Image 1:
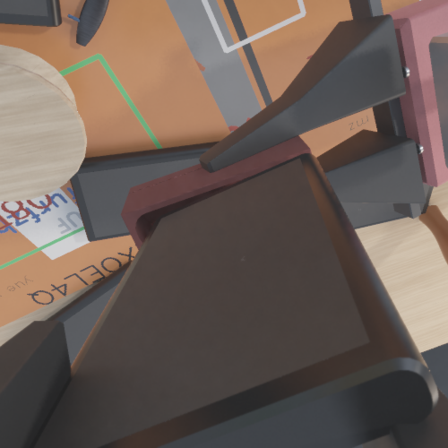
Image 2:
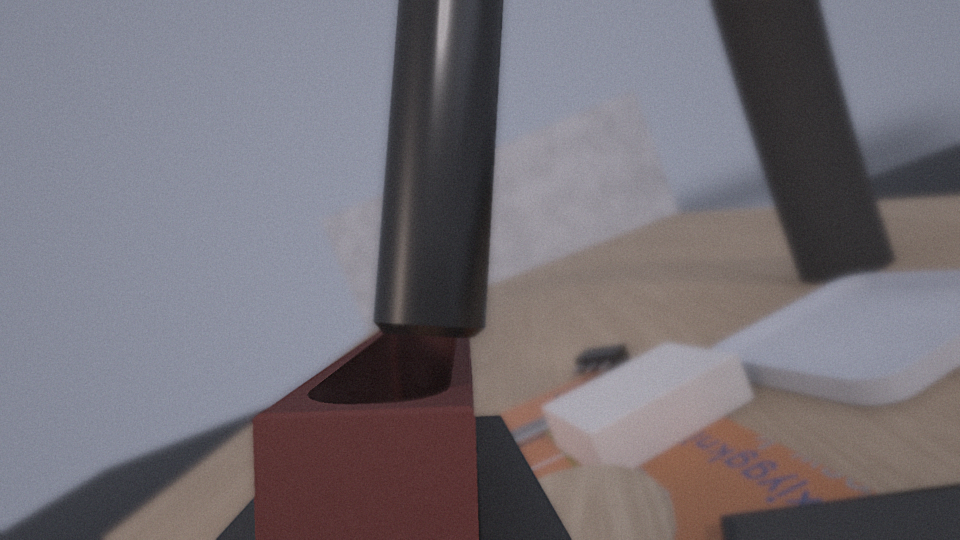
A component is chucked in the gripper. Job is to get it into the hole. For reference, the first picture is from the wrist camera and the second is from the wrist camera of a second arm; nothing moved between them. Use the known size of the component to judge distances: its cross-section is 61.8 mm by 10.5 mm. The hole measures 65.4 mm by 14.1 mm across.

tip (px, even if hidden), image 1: (236, 197)
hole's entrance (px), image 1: (225, 205)
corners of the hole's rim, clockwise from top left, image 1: (129, 218), (305, 157), (315, 192), (146, 252)
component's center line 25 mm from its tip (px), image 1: (233, 223)
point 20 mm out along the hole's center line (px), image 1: (229, 228)
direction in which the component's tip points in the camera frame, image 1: [-0.04, -0.33, 0.94]
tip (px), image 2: (422, 330)
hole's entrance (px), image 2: (409, 347)
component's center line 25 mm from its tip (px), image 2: (433, 160)
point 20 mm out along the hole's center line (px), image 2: (405, 217)
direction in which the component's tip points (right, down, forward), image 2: [-0.06, 0.99, -0.11]
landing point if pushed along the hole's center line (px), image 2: (422, 352)
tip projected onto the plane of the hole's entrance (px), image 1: (236, 194)
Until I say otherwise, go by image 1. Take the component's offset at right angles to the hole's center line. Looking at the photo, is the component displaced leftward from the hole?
No
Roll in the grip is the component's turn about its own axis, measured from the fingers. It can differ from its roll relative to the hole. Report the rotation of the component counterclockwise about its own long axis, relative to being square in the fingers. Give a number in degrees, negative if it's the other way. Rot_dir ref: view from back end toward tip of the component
24.2
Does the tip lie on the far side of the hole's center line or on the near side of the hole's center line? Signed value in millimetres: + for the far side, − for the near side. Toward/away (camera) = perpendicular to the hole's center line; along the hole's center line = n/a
-3
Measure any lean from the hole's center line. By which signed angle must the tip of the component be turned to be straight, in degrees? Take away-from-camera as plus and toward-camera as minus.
-4.2°
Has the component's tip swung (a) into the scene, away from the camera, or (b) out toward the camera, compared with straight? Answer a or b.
a
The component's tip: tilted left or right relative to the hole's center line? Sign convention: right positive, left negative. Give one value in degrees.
6.7
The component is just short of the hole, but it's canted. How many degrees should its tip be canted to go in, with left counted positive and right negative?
+6.7°
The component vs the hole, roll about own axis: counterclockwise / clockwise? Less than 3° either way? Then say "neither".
counterclockwise
